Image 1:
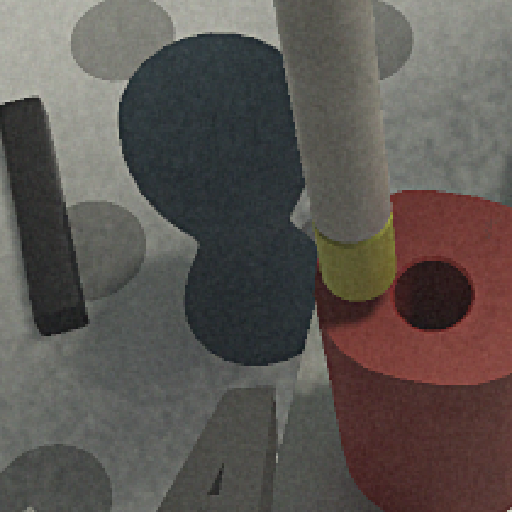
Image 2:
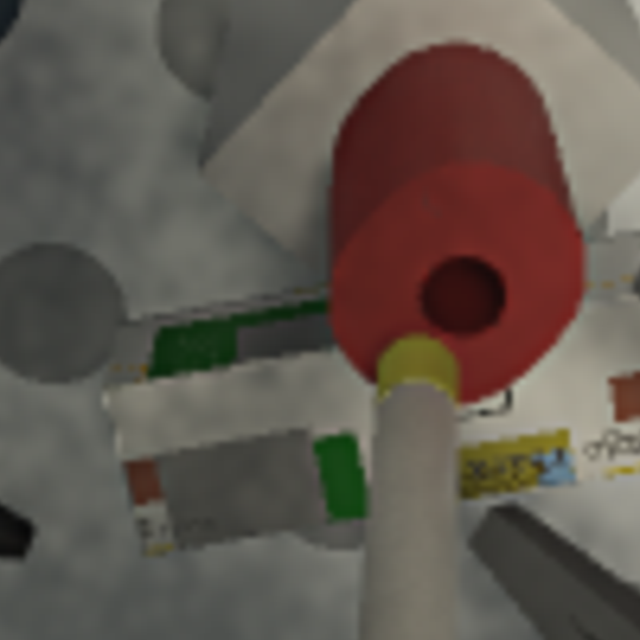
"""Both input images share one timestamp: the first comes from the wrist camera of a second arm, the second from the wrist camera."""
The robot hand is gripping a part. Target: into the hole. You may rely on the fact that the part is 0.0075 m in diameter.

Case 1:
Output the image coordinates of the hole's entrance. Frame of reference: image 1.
[432, 293]
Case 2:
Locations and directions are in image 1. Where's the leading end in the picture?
[359, 272]
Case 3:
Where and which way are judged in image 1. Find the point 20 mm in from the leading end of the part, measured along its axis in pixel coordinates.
[344, 164]
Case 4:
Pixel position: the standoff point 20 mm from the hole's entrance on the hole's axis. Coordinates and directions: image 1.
[429, 196]
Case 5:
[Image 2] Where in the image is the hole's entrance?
[463, 298]
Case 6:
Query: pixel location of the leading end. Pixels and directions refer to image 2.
[417, 369]
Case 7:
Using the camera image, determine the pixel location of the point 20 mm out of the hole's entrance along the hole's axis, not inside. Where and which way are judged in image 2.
[472, 377]
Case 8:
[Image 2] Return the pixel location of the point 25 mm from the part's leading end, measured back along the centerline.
[413, 476]
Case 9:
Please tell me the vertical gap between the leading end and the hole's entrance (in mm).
4
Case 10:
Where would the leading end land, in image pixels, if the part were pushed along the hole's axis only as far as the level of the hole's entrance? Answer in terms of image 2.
[416, 355]
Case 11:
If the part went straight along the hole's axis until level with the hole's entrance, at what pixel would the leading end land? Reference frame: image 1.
[361, 288]
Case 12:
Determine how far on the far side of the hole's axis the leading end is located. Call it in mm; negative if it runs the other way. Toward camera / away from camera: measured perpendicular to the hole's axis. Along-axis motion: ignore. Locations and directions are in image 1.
1
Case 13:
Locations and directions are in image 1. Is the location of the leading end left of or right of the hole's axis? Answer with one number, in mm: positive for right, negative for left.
-7
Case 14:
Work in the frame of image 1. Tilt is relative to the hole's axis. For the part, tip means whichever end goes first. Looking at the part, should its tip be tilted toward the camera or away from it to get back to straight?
away
